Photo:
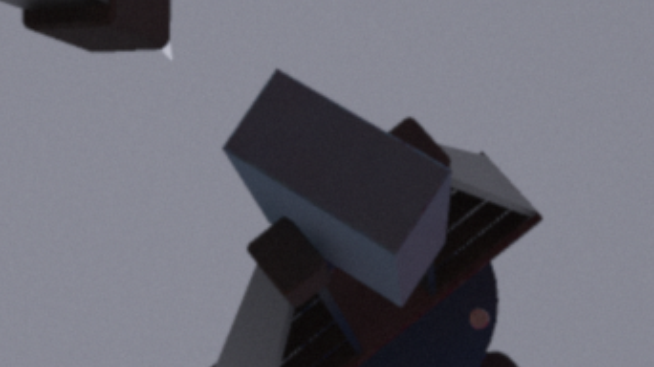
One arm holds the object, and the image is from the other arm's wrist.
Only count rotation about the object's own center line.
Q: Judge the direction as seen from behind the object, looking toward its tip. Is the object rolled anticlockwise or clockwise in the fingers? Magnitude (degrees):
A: 18° clockwise
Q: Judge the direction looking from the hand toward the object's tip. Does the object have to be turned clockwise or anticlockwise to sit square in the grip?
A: Anticlockwise
